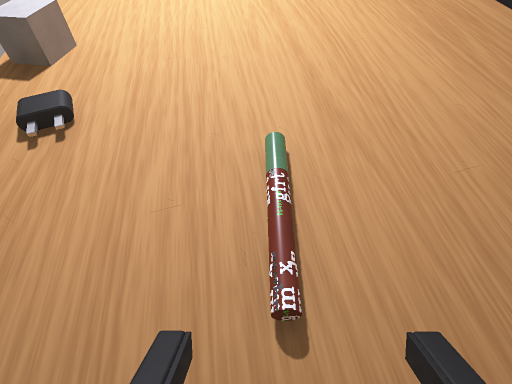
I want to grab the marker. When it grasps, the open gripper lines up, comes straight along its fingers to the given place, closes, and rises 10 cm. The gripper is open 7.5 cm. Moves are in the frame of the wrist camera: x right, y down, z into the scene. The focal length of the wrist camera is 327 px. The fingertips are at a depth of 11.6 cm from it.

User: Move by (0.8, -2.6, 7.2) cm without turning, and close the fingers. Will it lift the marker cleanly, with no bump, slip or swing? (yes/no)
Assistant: no

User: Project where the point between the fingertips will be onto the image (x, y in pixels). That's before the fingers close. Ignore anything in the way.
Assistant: (295, 240)
